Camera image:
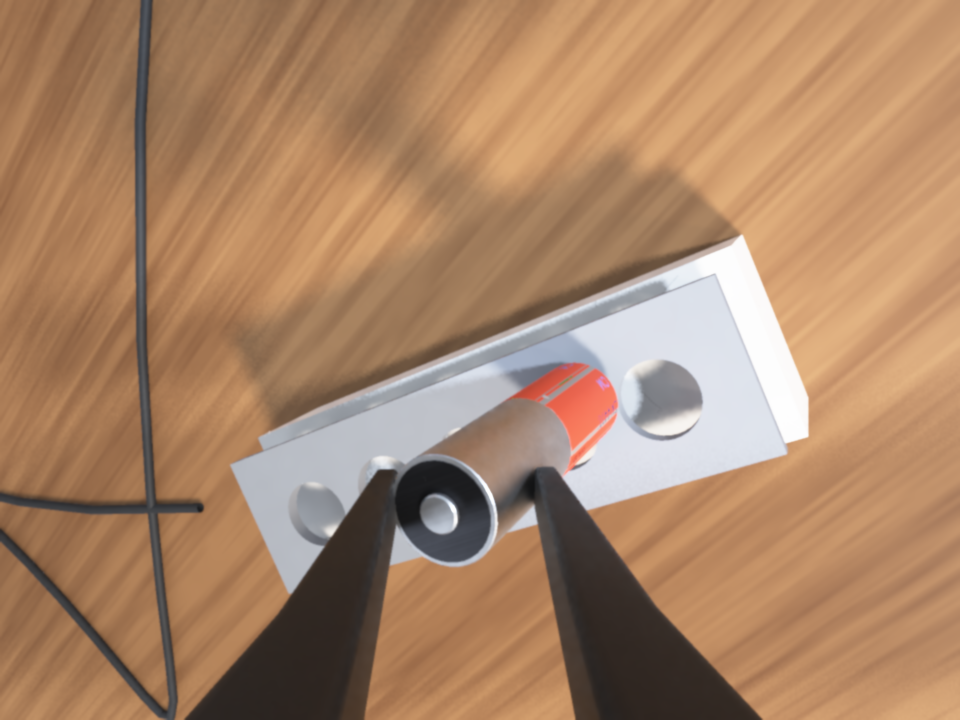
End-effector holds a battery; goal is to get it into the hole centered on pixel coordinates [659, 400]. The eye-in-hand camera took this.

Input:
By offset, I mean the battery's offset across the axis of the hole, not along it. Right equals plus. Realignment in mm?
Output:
16.9 mm
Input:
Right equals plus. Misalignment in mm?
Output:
-16.9 mm
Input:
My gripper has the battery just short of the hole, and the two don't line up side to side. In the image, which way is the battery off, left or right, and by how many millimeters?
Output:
Left, 16.9 mm
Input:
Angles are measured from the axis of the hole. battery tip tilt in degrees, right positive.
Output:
4
